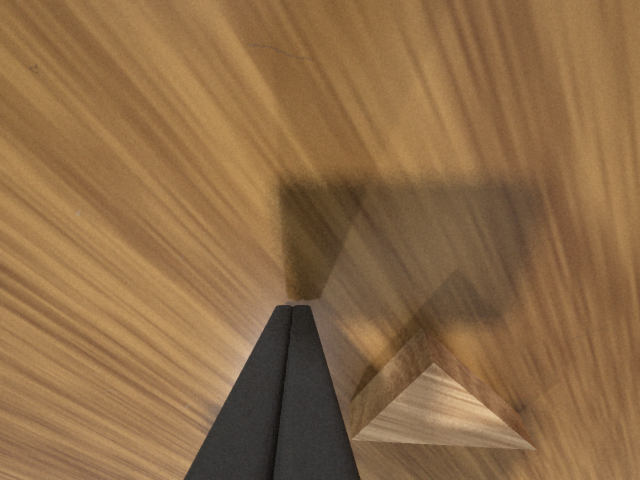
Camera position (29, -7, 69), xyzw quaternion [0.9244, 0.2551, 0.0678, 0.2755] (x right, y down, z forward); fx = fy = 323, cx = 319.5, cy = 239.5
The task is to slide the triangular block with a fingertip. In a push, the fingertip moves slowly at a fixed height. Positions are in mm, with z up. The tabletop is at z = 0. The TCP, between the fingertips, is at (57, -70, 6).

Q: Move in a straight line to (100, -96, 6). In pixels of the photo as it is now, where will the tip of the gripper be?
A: (368, 411)

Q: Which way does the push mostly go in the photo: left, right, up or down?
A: down

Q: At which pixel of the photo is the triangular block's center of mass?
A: (436, 402)

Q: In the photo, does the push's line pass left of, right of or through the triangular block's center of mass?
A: Left of it

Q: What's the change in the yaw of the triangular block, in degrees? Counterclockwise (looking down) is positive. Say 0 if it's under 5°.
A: 24
